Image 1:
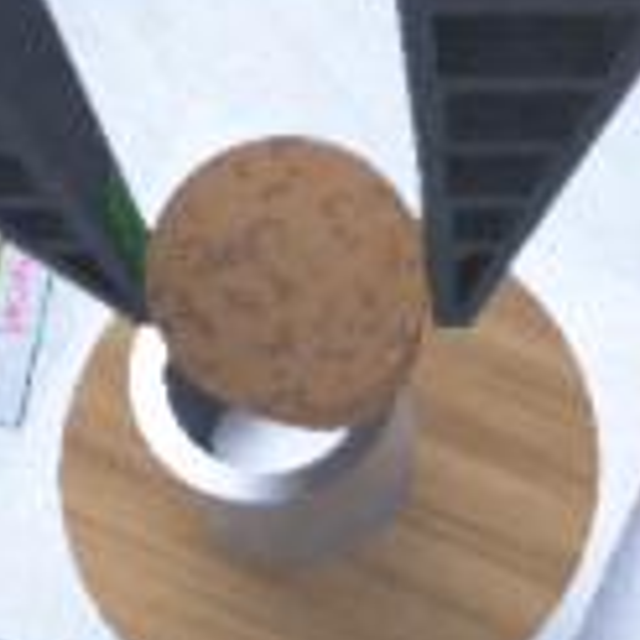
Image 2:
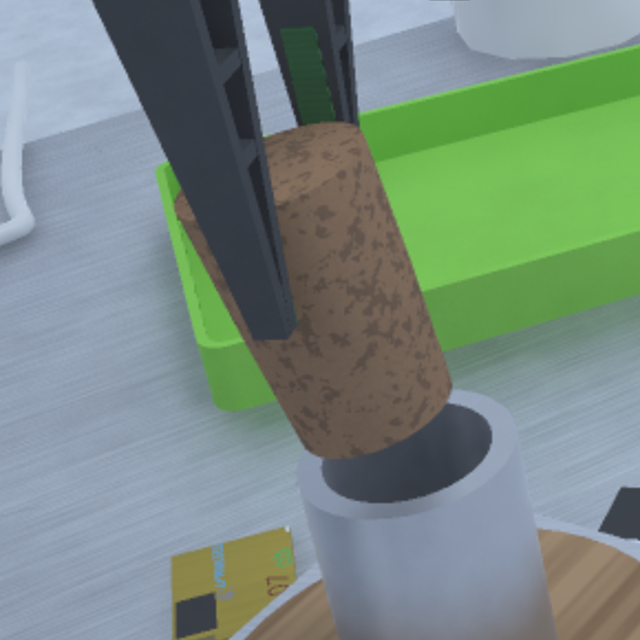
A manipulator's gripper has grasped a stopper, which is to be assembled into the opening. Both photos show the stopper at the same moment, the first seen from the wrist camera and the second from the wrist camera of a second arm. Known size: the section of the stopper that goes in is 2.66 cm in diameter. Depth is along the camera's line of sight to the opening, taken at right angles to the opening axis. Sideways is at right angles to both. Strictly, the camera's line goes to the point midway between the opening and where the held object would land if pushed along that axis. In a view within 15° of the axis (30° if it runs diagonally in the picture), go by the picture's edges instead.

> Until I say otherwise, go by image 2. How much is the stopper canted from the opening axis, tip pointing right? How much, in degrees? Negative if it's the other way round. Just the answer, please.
+9.2
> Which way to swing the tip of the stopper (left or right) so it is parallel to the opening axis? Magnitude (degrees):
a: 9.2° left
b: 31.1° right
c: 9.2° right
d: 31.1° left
a
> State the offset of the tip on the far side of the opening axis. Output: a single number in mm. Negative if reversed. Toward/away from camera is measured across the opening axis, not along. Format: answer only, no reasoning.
-8
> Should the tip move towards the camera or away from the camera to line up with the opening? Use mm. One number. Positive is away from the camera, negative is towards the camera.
+8
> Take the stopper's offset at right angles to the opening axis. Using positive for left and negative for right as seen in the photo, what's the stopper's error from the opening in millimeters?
+3 mm
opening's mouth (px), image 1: (266, 371)
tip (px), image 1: (322, 335)
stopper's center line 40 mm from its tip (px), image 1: (288, 279)
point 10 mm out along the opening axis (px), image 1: (256, 348)
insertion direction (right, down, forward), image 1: [0.00, 0.23, 0.97]
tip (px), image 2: (377, 409)
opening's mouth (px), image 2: (407, 450)
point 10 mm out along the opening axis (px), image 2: (395, 399)
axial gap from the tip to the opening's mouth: 14 mm
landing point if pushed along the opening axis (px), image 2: (394, 483)
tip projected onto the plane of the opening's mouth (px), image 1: (332, 367)
